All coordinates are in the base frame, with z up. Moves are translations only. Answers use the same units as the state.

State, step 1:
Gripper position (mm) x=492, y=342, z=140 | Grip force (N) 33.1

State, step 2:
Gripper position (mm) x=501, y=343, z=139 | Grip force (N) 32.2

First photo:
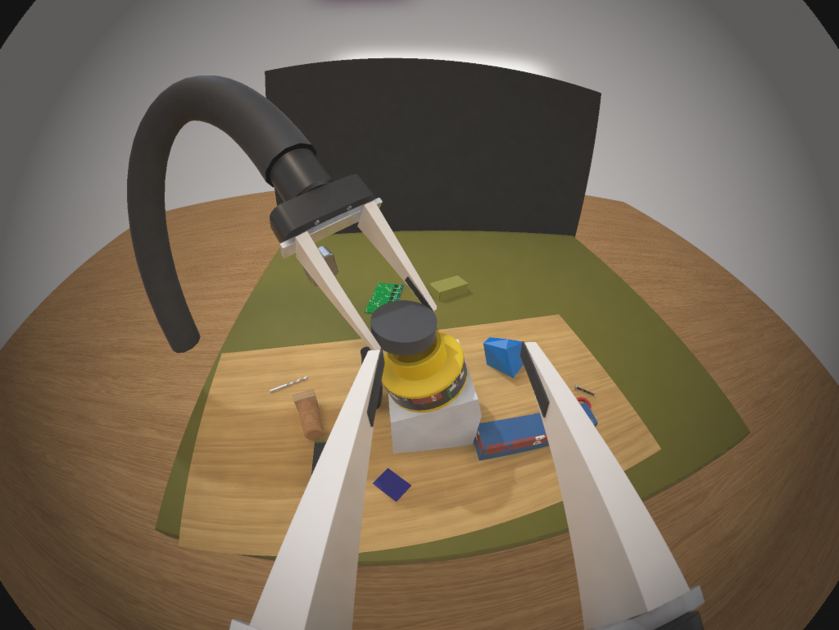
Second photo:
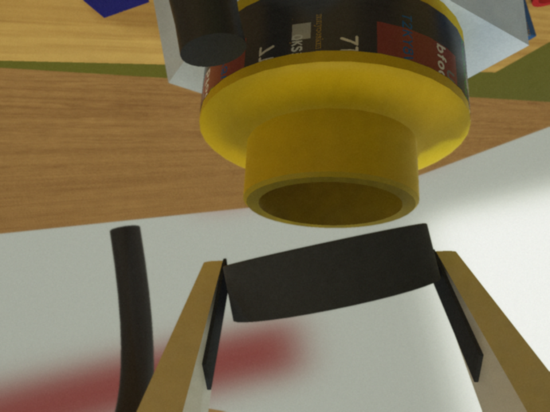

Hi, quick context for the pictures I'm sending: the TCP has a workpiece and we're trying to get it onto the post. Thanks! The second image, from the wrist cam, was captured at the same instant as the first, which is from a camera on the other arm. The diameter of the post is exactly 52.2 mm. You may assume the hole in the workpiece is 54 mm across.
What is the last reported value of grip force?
32.2 N

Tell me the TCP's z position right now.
139 mm

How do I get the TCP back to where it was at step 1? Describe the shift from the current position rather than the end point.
x=-9, y=-1, z=1
